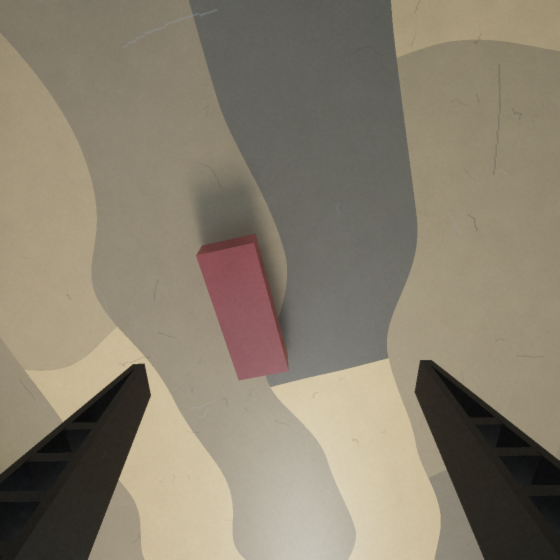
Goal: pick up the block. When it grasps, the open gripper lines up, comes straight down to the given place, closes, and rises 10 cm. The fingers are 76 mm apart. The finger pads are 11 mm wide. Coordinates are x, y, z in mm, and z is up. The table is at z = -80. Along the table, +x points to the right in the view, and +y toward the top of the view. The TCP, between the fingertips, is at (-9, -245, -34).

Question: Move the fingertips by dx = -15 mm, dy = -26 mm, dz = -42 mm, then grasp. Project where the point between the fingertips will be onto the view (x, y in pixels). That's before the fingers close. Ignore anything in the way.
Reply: (244, 362)

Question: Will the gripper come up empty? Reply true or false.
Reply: false

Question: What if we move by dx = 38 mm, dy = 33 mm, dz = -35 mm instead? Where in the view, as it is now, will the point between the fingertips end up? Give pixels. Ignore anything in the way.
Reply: (395, 230)

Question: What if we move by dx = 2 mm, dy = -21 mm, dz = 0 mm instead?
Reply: (288, 432)
